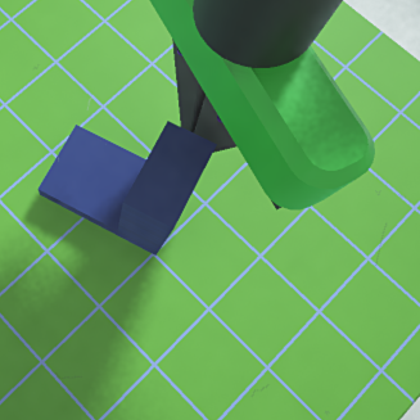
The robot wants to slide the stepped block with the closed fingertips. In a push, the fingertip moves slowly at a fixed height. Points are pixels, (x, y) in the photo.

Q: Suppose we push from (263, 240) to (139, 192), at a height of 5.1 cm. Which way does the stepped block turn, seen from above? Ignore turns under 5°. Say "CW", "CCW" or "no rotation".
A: CW
